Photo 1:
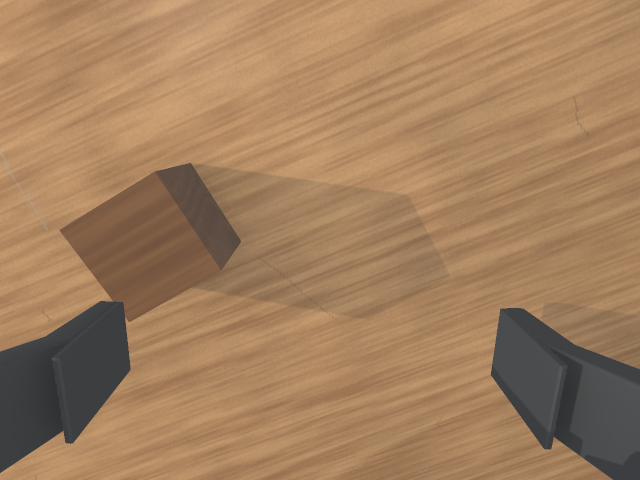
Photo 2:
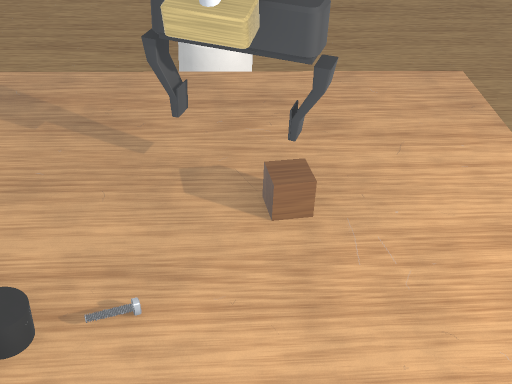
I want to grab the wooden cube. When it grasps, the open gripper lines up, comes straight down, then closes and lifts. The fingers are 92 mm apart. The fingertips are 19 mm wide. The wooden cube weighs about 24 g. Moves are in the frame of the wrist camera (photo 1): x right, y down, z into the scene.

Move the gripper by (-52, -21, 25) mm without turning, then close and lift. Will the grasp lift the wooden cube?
Yes.

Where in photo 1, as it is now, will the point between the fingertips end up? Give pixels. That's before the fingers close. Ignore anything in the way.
(147, 253)
